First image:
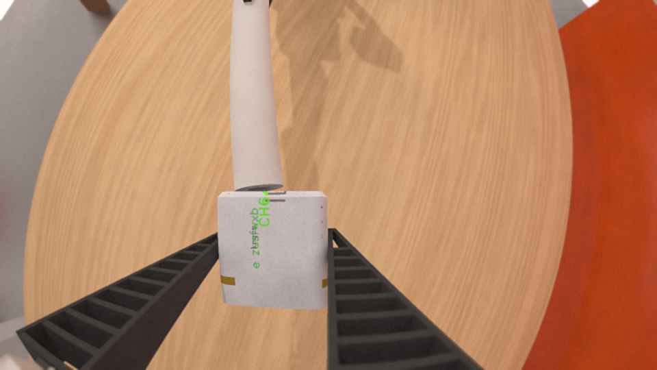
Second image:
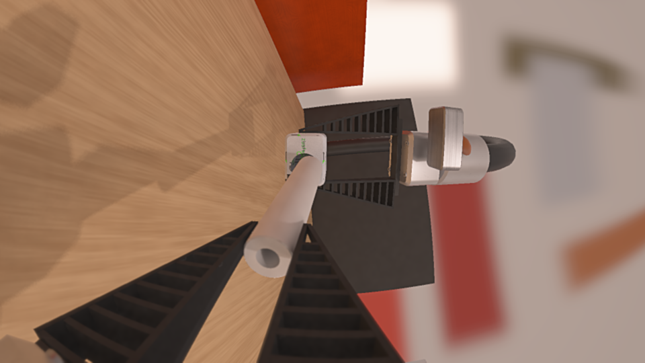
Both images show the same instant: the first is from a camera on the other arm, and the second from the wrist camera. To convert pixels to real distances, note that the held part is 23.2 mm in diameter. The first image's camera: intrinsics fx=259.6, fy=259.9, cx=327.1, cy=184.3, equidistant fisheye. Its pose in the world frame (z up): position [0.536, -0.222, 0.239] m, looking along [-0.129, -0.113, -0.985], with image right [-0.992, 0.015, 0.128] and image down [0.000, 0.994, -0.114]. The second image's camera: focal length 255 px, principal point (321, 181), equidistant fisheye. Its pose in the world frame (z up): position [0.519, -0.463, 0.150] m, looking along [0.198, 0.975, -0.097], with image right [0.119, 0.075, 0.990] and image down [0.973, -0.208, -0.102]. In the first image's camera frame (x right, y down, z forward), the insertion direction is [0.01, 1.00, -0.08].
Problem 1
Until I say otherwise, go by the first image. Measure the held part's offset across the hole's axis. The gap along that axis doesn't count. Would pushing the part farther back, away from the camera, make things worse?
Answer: No
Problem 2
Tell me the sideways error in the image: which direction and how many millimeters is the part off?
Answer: Left, 2.1 mm
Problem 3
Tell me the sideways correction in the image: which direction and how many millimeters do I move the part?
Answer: Right, 2.1 mm
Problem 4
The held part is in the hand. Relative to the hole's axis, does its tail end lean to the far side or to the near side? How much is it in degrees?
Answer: 5° to the far side
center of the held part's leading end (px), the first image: (259, 188)
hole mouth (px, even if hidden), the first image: (263, 193)
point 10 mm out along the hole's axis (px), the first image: (263, 172)
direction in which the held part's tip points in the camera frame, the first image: [0.14, 0.98, -0.13]
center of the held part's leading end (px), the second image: (309, 168)
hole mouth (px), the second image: (304, 167)
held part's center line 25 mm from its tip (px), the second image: (305, 177)
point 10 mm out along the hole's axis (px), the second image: (303, 168)
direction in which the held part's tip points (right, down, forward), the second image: [0.09, -0.33, 0.94]
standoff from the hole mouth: 1.8 mm
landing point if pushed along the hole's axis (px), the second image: (309, 168)
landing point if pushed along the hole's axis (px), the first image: (259, 192)
